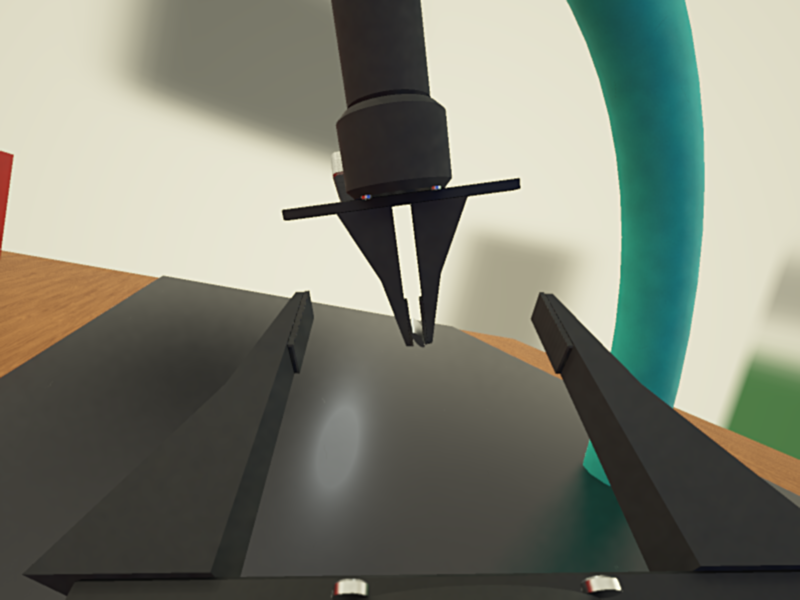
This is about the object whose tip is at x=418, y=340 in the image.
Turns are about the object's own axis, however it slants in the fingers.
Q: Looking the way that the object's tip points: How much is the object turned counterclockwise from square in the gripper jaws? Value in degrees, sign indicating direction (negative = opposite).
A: -31
